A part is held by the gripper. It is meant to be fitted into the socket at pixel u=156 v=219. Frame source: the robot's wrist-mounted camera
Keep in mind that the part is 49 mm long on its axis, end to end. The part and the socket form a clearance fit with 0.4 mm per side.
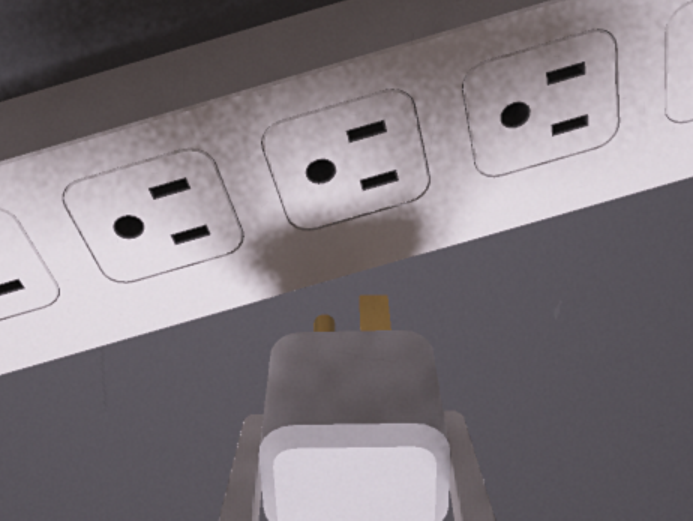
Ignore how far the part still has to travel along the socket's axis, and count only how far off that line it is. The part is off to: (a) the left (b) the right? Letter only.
b
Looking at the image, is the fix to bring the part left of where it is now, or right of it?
The fix is to bring it left.
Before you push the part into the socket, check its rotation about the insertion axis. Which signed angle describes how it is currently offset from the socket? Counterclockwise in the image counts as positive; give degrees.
-12.5°
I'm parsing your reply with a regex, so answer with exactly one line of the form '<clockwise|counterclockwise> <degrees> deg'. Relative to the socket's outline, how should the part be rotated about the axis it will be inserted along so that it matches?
counterclockwise 12.5 deg
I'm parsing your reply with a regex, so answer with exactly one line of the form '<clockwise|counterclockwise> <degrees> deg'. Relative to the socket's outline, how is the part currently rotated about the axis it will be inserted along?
clockwise 12.5 deg
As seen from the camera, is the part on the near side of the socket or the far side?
far
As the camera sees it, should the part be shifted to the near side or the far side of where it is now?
the near side
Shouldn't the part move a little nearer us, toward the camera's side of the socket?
Yes
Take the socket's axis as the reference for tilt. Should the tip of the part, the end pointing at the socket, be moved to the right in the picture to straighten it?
No
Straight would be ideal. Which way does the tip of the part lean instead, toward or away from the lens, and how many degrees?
Away from the lens, 10.9°
